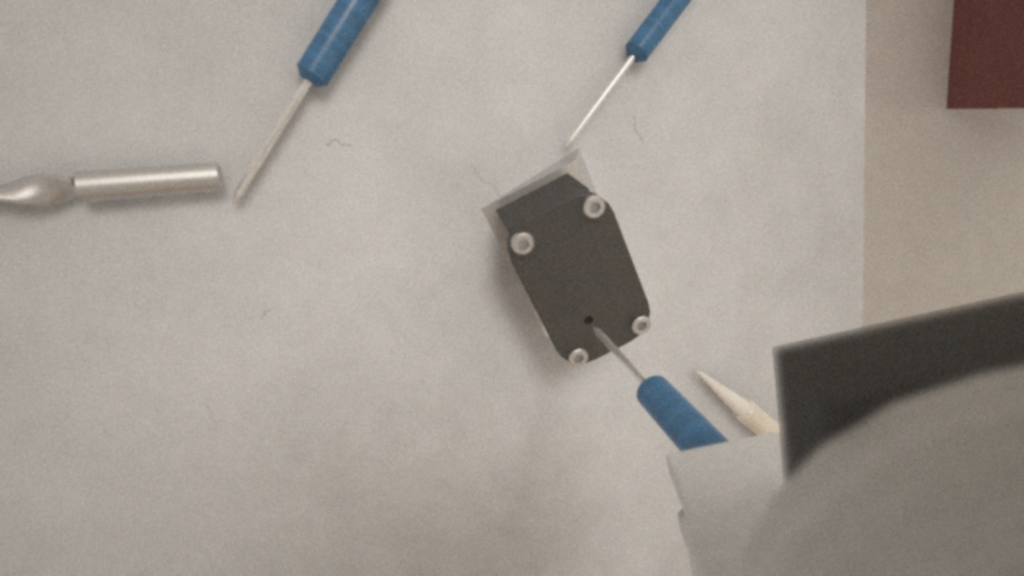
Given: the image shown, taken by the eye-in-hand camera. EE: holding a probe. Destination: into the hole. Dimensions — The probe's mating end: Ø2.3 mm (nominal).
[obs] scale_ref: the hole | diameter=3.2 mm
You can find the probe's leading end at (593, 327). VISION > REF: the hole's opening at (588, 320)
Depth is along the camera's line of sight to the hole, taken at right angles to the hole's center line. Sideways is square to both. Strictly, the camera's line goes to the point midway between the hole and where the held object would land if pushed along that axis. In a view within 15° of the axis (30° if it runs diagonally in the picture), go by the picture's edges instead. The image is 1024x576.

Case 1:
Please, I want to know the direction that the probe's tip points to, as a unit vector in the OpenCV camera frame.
[-0.23, -0.32, 0.92]

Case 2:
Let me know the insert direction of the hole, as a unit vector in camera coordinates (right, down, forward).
[-0.20, -0.40, 0.89]

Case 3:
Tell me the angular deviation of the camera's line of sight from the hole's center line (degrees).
34

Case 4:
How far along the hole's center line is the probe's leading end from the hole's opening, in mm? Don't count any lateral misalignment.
5.2 mm

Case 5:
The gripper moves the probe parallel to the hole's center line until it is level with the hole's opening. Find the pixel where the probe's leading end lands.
(588, 320)

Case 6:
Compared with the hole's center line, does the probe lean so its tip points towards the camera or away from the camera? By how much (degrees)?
3 degrees away

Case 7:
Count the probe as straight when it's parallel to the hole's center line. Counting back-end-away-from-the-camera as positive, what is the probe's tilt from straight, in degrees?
-3 degrees

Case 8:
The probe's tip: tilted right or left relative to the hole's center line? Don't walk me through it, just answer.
left

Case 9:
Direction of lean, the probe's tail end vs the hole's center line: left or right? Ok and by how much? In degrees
4 degrees right

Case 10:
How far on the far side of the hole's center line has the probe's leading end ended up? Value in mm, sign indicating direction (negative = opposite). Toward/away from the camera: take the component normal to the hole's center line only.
-0.1

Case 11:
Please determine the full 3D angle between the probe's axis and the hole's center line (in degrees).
5
